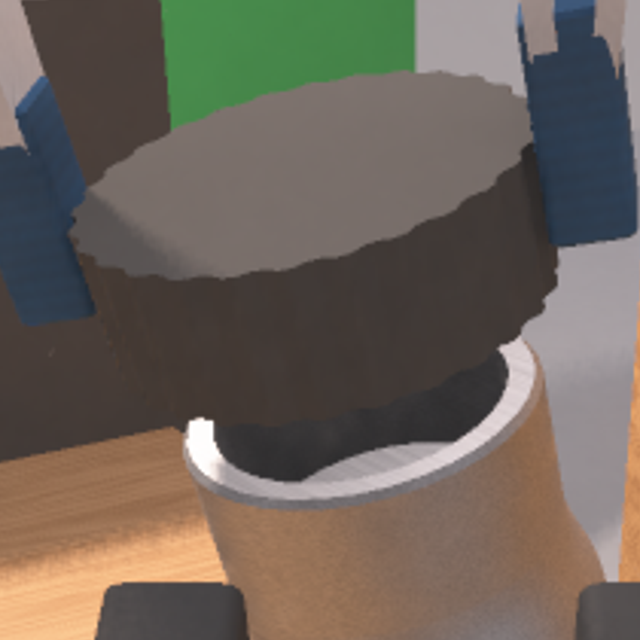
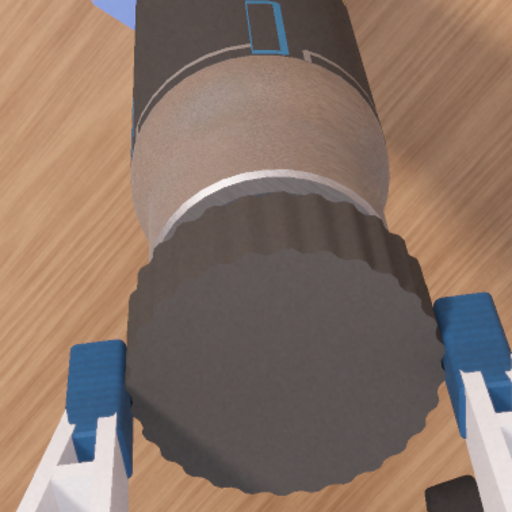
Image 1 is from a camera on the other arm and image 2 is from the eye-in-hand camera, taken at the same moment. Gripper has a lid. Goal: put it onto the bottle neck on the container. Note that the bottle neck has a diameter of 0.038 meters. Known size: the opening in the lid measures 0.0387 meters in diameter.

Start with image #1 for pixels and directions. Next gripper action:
It's lined up and straight, so slide it straight on.
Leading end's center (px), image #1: x=336, y=305
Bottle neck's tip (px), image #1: x=359, y=397
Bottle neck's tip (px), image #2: x=271, y=279
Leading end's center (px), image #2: x=277, y=320
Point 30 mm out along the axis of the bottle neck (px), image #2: x=287, y=407
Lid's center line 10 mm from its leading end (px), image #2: x=282, y=362
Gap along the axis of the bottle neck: 10 mm
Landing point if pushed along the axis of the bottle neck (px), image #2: x=272, y=279
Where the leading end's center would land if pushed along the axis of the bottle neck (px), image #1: x=359, y=398
